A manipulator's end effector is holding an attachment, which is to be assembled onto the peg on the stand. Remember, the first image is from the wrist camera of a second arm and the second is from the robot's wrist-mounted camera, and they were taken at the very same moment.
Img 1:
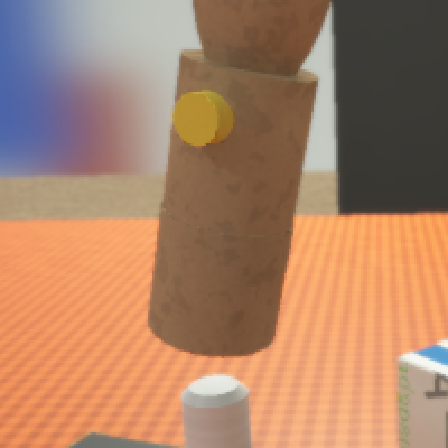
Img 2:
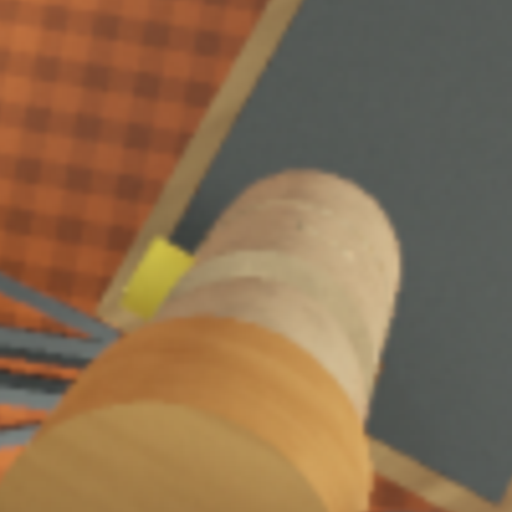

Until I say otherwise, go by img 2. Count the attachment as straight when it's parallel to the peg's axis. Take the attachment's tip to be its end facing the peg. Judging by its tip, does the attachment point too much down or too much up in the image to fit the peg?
up
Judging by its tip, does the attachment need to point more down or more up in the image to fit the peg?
down
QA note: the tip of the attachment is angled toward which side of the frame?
Right
